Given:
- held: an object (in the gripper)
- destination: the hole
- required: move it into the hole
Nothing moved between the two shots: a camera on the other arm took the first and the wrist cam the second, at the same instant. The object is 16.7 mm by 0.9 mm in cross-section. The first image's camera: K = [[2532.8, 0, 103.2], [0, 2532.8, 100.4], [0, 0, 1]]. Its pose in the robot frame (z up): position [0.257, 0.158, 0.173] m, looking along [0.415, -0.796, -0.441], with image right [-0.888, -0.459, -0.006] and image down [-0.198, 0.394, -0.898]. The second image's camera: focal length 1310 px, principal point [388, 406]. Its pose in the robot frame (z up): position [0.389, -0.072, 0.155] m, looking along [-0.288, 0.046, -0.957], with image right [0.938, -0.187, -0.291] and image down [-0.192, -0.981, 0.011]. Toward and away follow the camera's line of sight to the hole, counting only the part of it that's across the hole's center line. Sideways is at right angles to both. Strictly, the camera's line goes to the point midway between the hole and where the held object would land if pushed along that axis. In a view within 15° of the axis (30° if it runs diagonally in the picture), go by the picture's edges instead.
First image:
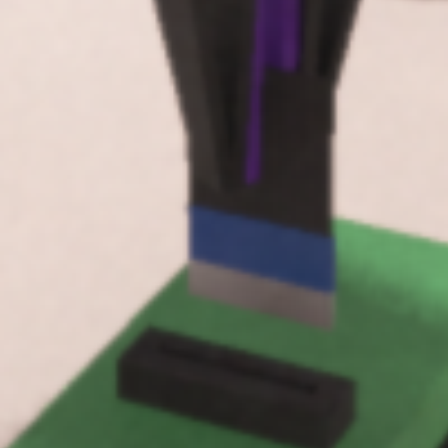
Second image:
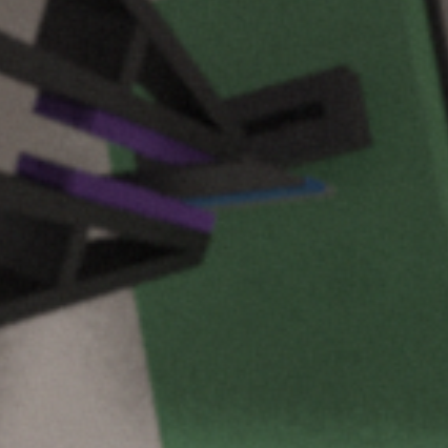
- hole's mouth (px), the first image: [235, 366]
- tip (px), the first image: [260, 310]
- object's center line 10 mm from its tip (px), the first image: [259, 219]
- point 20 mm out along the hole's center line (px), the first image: [239, 188]
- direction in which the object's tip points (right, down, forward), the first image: [0.03, 0.94, 0.35]
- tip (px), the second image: [250, 202]
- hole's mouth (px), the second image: [238, 131]
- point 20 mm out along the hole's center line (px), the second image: [139, 84]
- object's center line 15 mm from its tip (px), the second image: [192, 187]
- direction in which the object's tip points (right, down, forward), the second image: [0.22, -0.07, 0.97]
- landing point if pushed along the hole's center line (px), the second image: [259, 205]
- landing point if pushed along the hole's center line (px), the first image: [259, 329]
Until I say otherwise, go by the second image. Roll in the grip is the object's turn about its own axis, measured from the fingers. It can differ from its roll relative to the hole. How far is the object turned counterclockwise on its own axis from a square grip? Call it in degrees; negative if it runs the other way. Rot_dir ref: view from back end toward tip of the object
+24
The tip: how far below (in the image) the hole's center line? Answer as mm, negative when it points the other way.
+5.7
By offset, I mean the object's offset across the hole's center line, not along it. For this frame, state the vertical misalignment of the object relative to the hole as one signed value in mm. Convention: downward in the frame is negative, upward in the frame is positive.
-5.7 mm
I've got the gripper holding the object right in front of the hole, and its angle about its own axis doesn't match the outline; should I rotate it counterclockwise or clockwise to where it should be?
Rotate it 7° counterclockwise.
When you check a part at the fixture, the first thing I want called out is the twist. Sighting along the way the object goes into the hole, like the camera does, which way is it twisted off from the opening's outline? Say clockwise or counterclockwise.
clockwise
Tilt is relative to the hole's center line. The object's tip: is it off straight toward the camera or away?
Away, by 5°.
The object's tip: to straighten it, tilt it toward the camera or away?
Toward, by 5°.
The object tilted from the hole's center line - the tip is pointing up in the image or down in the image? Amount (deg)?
up, 1°
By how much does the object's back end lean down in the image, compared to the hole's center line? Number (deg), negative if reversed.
+1
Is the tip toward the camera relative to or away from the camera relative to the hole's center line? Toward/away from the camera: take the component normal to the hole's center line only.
toward
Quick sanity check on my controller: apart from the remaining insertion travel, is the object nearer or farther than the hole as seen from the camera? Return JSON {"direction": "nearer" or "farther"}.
{"direction": "nearer"}
